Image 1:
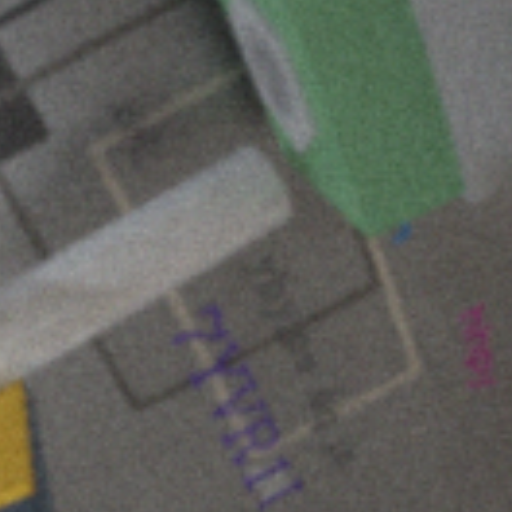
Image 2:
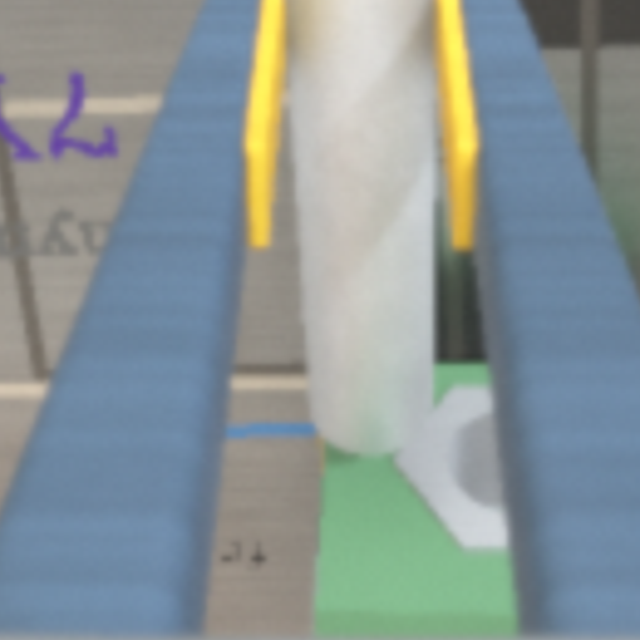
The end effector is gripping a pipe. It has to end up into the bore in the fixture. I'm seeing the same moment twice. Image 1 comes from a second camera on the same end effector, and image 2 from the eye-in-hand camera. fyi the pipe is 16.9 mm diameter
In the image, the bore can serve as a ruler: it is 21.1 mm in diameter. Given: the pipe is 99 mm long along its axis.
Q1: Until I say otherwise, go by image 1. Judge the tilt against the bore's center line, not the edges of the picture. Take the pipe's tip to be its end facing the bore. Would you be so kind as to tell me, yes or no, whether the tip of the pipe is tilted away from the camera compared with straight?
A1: Yes
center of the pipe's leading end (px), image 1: (266, 183)

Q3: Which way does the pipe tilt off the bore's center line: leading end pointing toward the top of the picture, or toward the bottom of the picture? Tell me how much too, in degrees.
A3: up, 4.8°
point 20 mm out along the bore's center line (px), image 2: (529, 342)

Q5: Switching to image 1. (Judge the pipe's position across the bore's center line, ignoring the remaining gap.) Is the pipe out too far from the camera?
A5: Yes
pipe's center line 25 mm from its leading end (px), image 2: (367, 275)
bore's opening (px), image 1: (269, 71)
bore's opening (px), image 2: (523, 461)
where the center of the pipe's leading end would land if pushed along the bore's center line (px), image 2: (370, 451)
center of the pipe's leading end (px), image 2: (370, 402)
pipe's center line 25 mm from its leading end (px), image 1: (161, 244)
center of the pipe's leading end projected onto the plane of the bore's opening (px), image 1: (303, 165)
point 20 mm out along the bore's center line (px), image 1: (175, 114)

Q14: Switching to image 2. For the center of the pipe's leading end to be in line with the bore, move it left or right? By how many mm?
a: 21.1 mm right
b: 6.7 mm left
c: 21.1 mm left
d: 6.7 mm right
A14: a

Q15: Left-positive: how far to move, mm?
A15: -21.1 mm
